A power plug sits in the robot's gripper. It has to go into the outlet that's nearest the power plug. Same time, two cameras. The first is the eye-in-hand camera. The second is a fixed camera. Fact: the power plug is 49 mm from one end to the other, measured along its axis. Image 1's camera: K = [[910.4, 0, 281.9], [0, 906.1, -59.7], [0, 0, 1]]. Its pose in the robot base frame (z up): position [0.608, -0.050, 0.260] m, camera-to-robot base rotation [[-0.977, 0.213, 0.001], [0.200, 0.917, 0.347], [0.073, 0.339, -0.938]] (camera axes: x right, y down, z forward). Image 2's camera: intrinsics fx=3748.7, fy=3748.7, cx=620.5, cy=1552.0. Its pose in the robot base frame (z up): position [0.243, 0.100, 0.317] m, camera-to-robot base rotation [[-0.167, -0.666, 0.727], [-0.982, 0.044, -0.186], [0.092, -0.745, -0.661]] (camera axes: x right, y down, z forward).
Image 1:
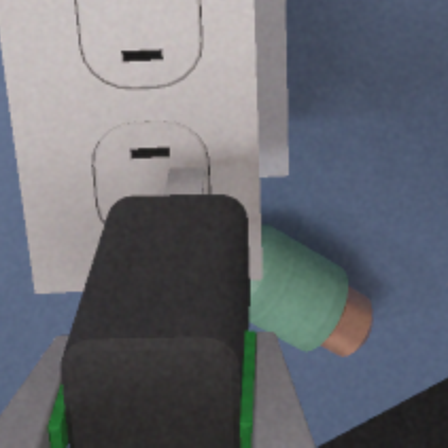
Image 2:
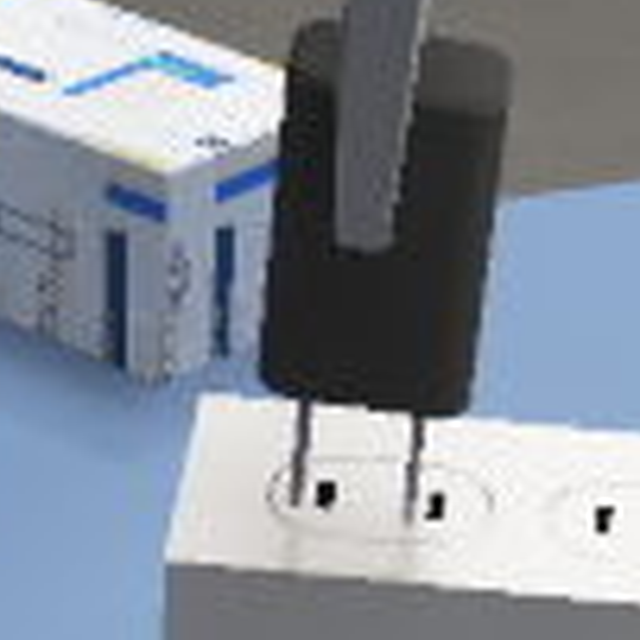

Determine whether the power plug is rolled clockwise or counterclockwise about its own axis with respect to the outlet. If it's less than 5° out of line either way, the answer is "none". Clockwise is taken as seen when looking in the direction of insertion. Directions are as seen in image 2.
none
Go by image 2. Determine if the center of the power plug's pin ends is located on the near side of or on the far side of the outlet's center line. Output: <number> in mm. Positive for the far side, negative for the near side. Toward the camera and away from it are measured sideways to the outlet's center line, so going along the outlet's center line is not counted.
-6
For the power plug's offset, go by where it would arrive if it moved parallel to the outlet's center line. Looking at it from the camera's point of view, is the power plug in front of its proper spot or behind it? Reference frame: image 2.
front
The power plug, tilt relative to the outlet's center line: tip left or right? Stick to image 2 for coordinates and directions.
Left
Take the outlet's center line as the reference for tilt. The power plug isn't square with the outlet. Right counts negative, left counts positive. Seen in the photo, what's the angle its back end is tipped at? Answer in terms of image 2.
-3°
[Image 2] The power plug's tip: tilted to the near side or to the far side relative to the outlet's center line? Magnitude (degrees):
Near side, 4°
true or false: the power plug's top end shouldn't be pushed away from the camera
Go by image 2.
true
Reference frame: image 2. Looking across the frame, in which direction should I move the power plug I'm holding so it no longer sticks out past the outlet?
To the right.
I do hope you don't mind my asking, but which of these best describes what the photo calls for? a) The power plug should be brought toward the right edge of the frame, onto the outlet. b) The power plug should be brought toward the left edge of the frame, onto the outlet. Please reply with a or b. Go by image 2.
a
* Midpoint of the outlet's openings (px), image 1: x=152, y=183
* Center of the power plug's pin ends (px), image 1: x=189, y=202
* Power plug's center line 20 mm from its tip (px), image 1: x=177, y=273
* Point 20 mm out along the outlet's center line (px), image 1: x=144, y=257
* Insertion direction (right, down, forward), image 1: [-0.07, -0.34, 0.94]
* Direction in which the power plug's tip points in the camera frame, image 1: [0.00, -0.29, 0.96]
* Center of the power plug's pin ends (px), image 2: x=352, y=506
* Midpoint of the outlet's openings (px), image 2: x=381, y=499
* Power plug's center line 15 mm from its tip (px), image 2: x=366, y=376
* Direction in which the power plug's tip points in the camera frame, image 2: [-0.15, 0.78, 0.60]
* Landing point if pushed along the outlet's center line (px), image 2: x=351, y=523
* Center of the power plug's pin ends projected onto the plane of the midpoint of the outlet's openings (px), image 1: x=189, y=194
